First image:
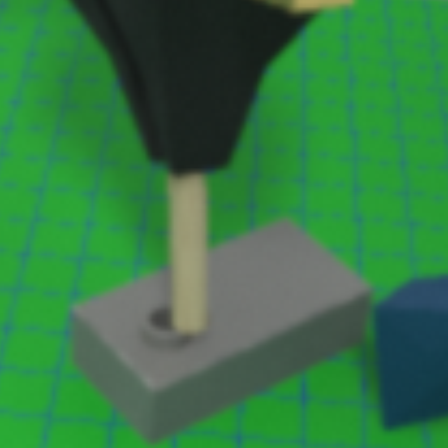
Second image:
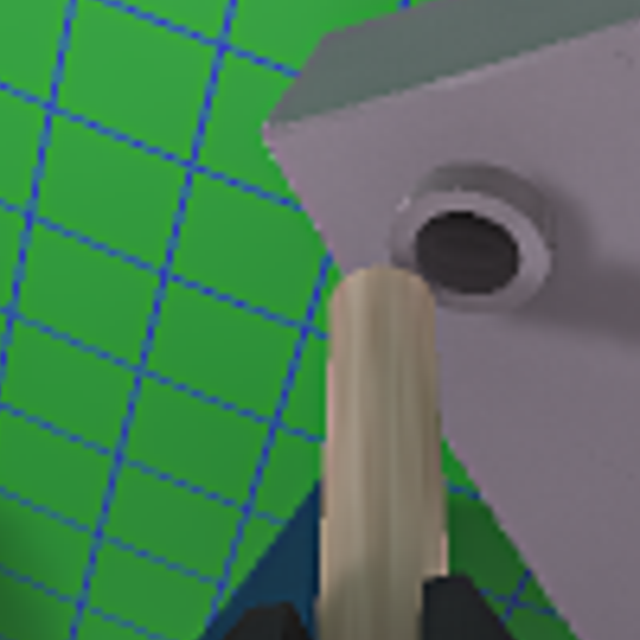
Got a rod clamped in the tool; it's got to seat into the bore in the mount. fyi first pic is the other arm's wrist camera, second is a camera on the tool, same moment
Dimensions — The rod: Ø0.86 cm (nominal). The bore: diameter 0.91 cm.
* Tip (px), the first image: (190, 324)
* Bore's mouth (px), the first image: (167, 319)
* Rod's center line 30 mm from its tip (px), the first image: (187, 208)
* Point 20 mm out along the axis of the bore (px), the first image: (171, 255)
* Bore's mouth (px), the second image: (467, 254)
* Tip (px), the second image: (382, 305)
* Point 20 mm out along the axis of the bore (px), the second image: (401, 401)
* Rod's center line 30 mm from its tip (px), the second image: (383, 544)
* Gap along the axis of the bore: 3.3 mm
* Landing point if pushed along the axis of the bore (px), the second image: (393, 283)
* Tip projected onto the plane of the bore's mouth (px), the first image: (189, 335)
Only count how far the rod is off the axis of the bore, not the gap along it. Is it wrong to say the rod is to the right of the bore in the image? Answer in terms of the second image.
Yes
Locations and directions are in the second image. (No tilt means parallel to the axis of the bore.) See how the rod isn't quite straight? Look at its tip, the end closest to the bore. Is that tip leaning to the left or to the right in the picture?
Left
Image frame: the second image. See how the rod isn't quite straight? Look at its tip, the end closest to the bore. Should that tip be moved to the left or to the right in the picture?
Right
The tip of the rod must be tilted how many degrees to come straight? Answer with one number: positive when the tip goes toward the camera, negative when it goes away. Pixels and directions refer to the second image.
+7°
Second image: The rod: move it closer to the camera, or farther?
Closer
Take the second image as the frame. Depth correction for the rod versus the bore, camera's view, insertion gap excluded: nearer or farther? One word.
nearer
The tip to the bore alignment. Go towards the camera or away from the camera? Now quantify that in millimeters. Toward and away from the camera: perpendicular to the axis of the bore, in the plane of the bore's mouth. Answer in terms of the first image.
Away, 5.2 mm
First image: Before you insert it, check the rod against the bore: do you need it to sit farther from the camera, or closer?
Farther
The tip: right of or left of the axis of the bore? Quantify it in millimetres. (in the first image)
Right, 5.8 mm
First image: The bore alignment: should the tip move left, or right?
Left
